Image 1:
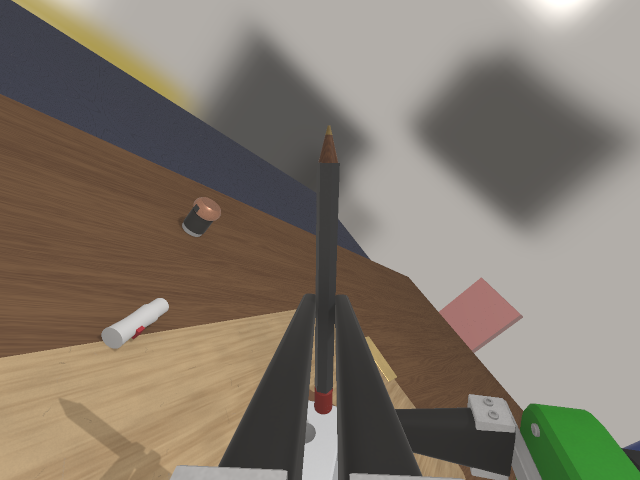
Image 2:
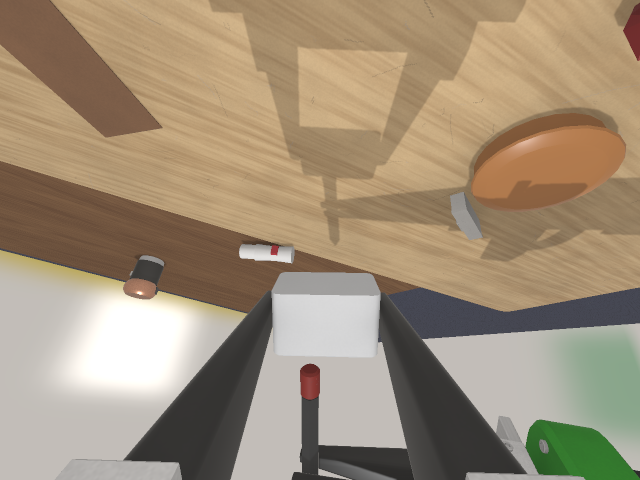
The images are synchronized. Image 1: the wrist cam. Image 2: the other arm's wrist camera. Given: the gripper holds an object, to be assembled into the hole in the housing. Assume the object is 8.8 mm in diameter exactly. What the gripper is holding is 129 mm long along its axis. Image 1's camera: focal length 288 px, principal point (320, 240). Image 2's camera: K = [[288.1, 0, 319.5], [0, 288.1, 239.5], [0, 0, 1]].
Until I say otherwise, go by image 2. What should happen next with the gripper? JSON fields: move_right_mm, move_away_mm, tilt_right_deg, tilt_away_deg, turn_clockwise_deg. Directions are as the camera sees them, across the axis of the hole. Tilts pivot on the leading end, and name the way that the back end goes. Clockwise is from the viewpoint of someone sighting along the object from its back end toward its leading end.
{"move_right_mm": 5.6, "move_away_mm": 7.8, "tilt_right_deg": 0, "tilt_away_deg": 0, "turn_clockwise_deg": 0}
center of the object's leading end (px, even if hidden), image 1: (323, 408)
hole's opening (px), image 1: (304, 432)
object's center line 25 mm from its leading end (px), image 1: (324, 365)
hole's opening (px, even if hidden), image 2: (322, 334)
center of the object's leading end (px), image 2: (310, 368)
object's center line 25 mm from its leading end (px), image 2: (310, 416)
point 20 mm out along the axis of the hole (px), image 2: (322, 373)
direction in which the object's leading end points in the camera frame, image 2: [0.00, -0.98, -0.21]
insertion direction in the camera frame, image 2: [0.00, -0.98, -0.21]
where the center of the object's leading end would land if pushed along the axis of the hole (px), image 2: (310, 344)
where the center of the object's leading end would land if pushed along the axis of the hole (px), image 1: (322, 426)
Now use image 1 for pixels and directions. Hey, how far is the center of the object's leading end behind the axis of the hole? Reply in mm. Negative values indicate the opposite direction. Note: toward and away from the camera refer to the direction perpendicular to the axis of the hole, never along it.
3
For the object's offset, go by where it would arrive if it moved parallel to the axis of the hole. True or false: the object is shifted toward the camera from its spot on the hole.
False
